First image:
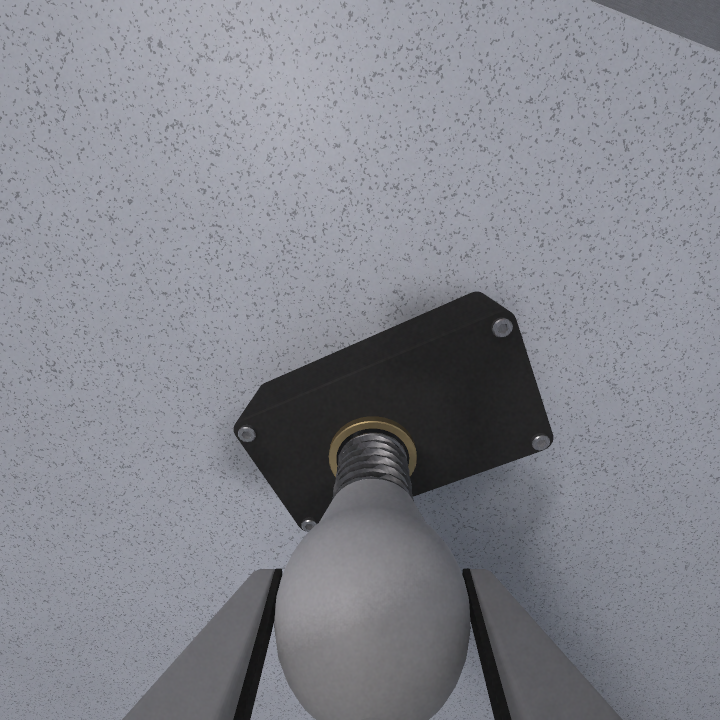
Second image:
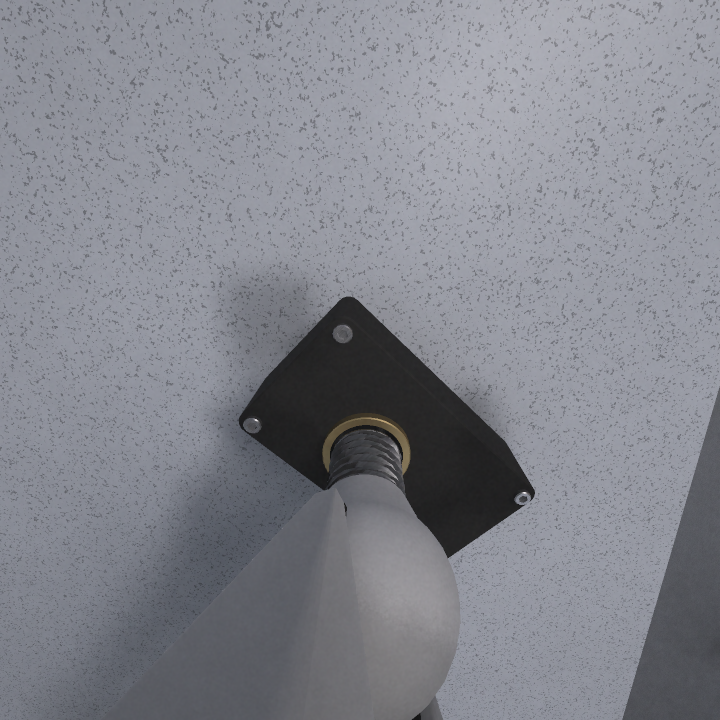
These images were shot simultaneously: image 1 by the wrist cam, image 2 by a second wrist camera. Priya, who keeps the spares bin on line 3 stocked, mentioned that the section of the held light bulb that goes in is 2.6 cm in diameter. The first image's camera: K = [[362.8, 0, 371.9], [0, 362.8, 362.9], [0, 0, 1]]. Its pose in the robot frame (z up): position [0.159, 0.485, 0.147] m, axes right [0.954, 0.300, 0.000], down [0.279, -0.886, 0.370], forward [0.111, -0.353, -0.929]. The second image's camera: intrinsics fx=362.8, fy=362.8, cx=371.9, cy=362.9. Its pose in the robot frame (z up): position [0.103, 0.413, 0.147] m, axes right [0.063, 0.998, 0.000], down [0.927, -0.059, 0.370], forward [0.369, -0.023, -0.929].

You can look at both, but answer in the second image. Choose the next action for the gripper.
It's lined up and straight, so push it straight in.
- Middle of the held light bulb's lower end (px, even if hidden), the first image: (372, 460)
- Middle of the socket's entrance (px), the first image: (372, 459)
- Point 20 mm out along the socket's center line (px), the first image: (372, 498)
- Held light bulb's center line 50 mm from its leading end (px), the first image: (372, 588)
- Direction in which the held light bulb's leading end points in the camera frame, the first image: [0.00, -0.37, 0.93]
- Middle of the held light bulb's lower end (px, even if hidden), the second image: (366, 457)
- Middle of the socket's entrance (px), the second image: (366, 456)
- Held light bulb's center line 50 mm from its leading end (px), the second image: (362, 584)
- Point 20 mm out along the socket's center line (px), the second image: (365, 495)
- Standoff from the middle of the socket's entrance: 0.2 mm
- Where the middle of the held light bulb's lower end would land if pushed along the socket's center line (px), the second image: (366, 456)
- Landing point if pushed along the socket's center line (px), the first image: (372, 460)
